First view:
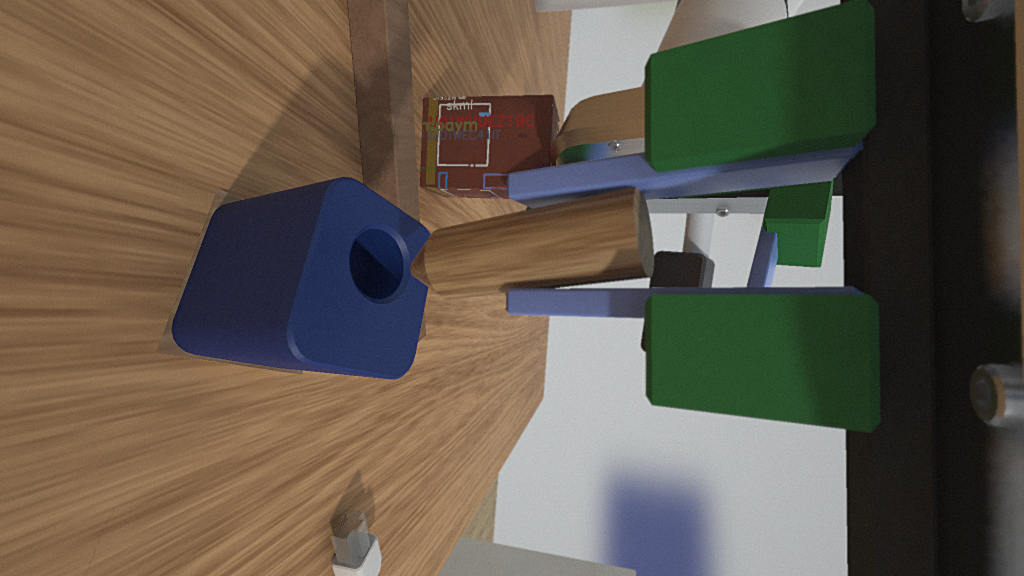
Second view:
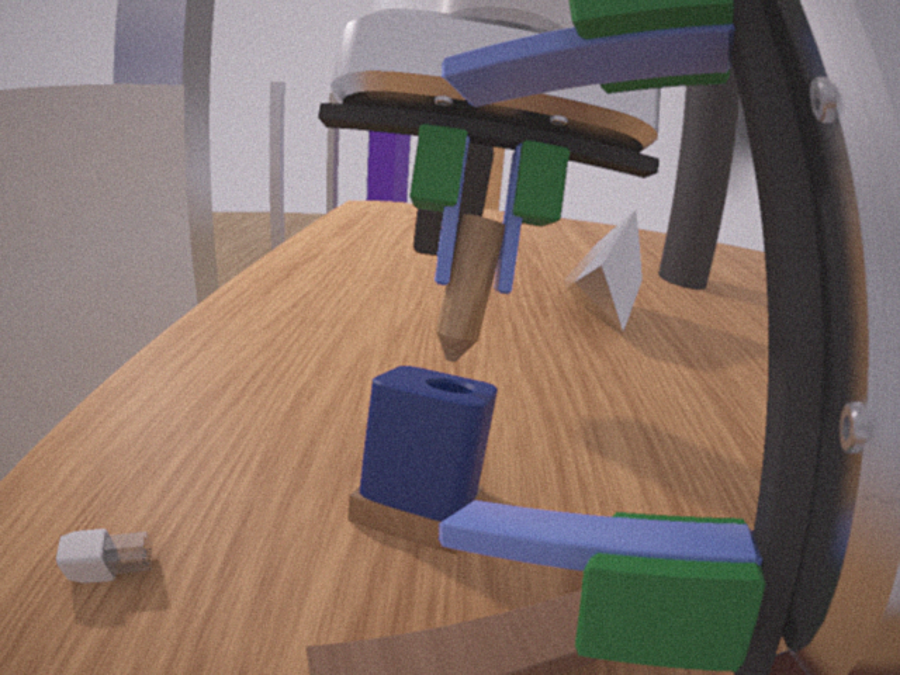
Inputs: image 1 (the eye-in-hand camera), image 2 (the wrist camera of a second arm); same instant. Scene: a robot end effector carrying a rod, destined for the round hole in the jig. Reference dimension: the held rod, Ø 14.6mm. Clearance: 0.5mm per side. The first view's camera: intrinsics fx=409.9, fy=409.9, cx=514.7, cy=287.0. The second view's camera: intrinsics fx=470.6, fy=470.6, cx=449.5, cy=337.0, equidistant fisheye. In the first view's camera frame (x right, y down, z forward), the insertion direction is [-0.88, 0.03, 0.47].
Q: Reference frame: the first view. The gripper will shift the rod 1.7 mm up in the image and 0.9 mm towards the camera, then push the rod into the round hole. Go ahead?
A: No. Swing the rod's tail end 4 degrees down in the image, pivoting on its leading end. Then make that move, and push it straight in.
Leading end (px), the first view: [415, 269]
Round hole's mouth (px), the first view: [382, 263]
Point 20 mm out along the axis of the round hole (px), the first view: [456, 258]
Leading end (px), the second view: [450, 360]
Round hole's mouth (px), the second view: [451, 385]
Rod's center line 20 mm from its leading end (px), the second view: [464, 302]
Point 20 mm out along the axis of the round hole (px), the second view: [460, 327]
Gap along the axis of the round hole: 8.6 mm
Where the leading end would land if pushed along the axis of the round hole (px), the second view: [446, 385]
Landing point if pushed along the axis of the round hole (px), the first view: [386, 271]
